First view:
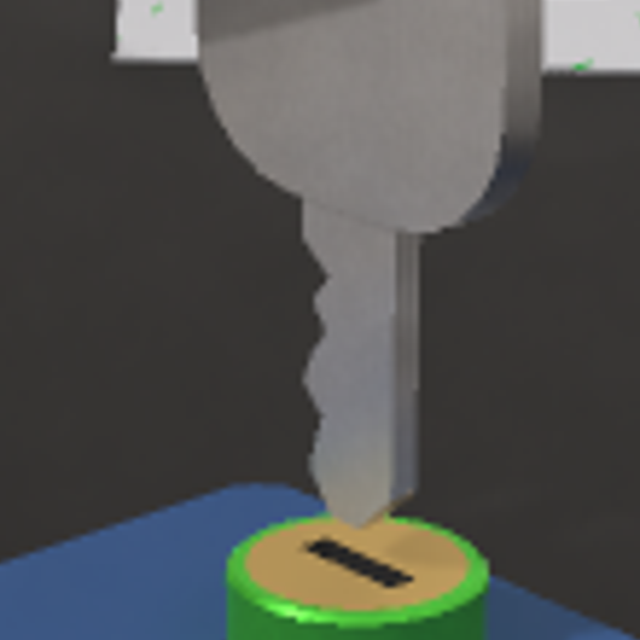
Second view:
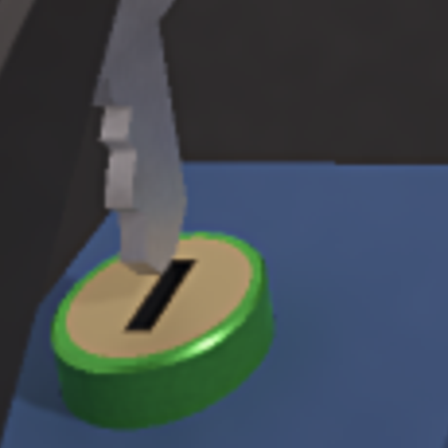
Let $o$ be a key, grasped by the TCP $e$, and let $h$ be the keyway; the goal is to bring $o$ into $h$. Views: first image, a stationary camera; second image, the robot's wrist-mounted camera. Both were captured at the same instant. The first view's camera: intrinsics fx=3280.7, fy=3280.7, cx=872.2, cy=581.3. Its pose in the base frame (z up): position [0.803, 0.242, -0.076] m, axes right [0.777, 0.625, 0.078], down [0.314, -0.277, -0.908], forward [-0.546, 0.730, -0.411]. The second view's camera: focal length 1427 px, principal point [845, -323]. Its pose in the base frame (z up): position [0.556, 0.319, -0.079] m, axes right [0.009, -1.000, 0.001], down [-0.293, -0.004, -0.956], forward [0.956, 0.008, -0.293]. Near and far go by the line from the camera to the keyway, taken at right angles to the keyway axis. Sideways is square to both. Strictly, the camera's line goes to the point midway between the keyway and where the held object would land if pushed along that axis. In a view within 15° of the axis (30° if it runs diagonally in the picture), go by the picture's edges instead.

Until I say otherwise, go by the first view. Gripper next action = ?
It's lined up and straight, so guide it straight in.
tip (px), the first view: [356, 518]
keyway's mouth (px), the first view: [357, 563]
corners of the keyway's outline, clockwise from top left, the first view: [298, 547], [325, 538], [418, 579], [391, 589]
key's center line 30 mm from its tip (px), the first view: [362, 73]
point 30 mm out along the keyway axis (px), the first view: [364, 124]
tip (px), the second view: [156, 263]
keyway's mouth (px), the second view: [161, 295]
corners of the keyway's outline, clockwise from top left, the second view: [170, 260], [197, 260], [150, 332], [122, 332]
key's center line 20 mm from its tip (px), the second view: [122, 58]
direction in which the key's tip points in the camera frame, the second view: [0.00, 0.95, 0.30]
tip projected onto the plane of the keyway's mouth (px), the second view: [162, 295]
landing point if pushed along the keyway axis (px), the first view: [356, 563]
